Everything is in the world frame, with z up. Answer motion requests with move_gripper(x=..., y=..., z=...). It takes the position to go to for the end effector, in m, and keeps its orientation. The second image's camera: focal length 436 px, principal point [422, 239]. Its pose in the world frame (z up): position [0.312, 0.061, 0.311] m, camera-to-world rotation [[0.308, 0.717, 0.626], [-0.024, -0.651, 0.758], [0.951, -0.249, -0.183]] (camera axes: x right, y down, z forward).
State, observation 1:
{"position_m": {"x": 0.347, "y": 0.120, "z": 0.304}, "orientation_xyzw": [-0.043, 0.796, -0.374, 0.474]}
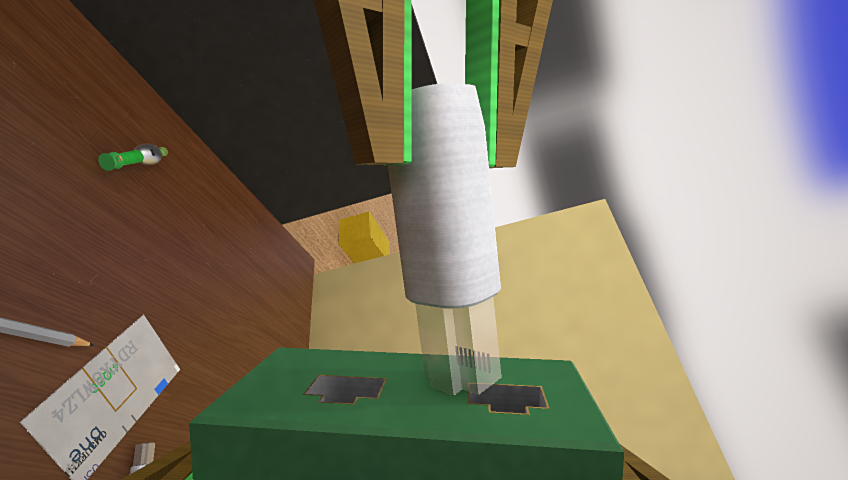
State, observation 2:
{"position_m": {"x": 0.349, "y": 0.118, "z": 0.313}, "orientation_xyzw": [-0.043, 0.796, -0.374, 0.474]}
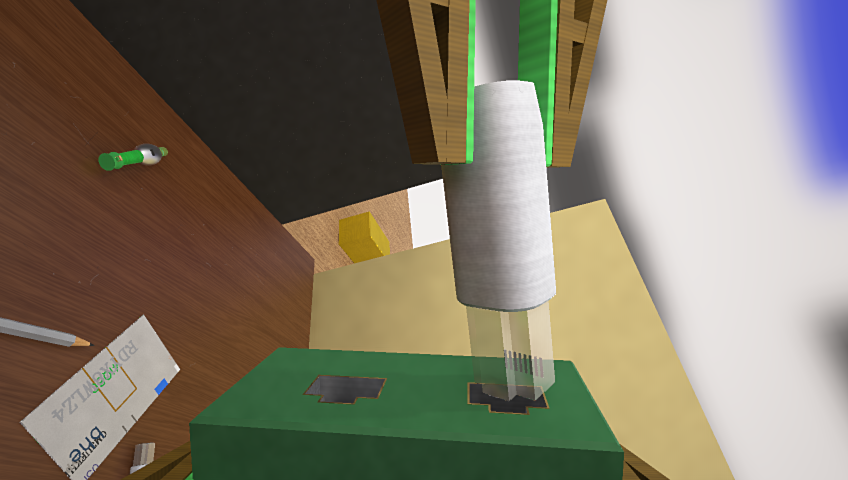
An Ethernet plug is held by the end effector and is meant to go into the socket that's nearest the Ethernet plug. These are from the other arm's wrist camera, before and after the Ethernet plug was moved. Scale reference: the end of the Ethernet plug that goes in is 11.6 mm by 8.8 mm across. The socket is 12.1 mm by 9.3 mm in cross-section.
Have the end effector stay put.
move_gripper(x=0.349, y=0.118, z=0.313)
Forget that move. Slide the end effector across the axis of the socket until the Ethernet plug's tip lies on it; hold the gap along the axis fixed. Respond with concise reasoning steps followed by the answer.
Now at {"x": 0.349, "y": 0.118, "z": 0.313}
Move by {"x": -0.001, "y": -0.001, "z": -0.001}
x: 0.349 - 0.001 = 0.348
y: 0.118 - 0.001 = 0.117
z: 0.313 - 0.001 = 0.312
Final answer: move_gripper(x=0.348, y=0.117, z=0.312)
